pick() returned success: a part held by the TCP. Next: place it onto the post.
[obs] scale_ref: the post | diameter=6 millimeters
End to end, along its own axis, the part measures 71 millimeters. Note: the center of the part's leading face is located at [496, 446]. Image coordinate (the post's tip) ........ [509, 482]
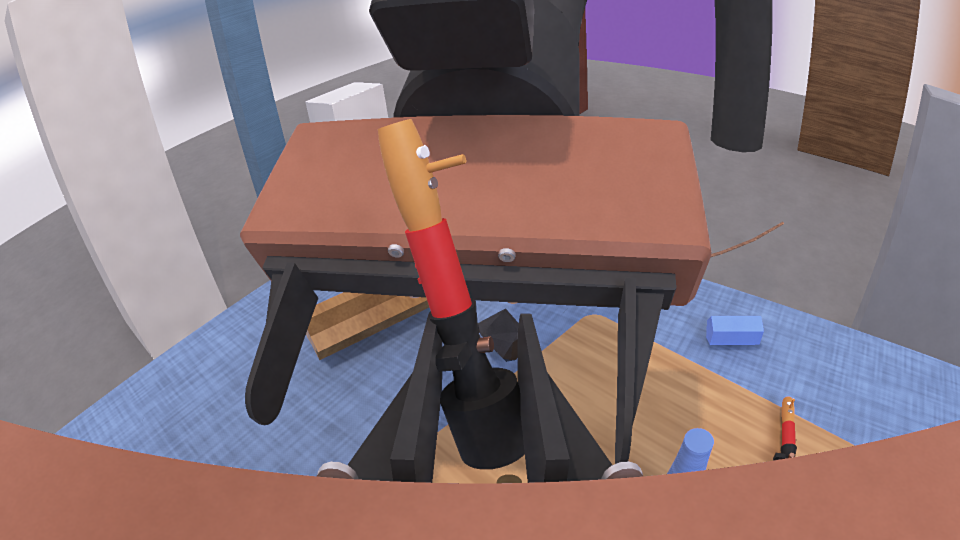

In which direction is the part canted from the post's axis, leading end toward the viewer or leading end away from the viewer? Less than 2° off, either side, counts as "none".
none
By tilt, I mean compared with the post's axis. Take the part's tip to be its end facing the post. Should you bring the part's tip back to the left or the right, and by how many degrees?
The left, 16°
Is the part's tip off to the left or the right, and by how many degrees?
The right, 16°
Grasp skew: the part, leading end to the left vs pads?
No
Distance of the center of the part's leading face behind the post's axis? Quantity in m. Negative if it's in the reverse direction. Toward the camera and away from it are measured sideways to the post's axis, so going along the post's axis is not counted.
-0.0003
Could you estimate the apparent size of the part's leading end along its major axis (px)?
75 px
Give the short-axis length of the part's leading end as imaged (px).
43 px
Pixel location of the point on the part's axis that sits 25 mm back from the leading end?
[465, 349]
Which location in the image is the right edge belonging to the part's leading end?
[533, 438]
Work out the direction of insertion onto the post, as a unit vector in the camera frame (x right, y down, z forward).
[0.00, 0.95, 0.30]
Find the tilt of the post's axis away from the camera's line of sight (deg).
49°
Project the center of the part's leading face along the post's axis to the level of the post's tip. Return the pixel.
[496, 482]
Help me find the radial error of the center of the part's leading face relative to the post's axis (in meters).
0.0031 m
